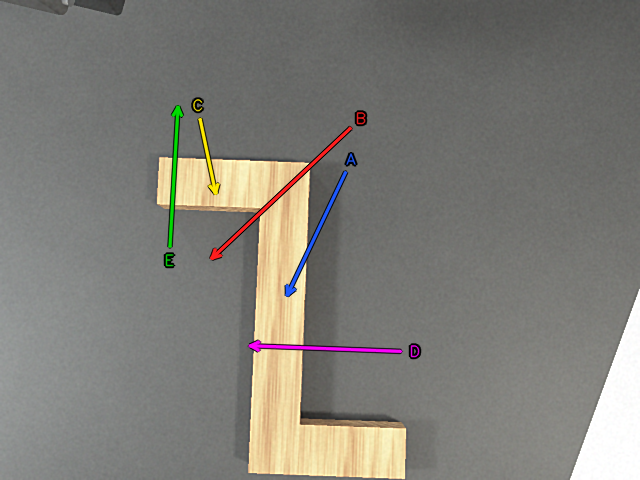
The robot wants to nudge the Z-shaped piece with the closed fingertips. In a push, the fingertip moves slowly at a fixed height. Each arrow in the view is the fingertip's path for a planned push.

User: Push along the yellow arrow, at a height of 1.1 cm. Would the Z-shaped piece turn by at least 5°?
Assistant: No
